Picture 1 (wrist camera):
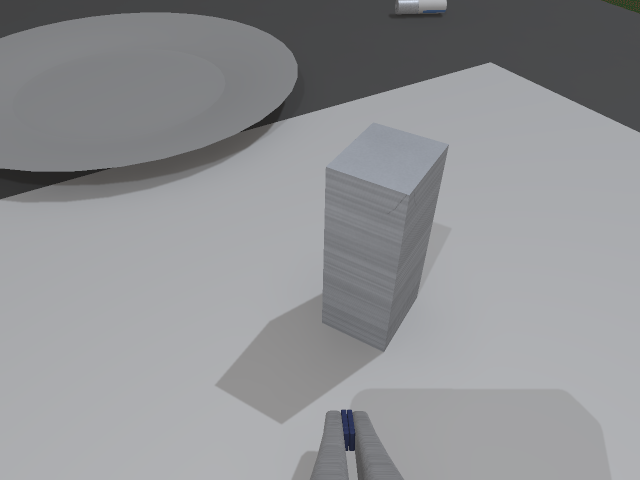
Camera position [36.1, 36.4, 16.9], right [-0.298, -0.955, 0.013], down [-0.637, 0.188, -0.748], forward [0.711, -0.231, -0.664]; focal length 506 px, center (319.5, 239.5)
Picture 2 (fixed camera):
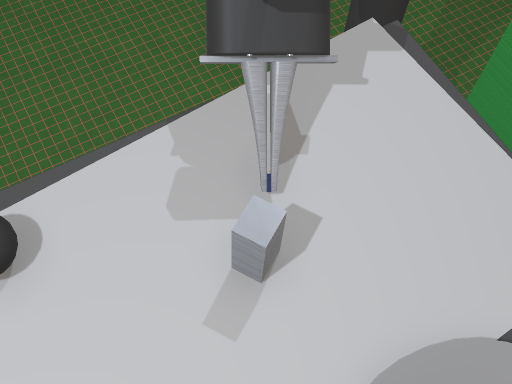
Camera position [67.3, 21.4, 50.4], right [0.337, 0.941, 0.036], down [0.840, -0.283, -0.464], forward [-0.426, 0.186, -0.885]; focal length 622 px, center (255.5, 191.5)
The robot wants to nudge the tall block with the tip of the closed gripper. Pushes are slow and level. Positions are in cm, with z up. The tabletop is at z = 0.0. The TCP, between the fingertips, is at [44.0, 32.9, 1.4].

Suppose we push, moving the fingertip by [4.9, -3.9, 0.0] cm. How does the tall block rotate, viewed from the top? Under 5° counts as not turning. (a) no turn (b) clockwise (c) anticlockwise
c

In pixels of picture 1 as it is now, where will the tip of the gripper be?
[395, 289]

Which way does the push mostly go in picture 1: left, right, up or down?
up

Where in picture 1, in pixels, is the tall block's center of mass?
[378, 242]

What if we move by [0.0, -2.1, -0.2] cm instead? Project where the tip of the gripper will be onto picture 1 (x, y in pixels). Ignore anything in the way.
[402, 404]
